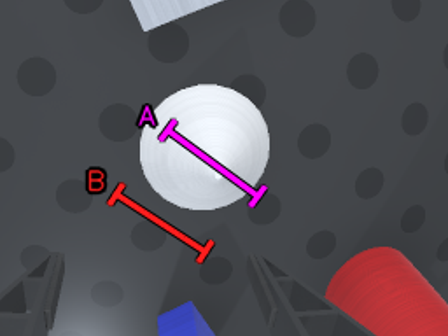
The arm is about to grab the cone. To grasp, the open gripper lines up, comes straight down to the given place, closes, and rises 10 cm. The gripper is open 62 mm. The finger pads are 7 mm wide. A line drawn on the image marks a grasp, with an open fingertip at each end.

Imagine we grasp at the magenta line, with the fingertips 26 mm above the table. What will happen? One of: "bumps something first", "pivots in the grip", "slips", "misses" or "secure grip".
slips
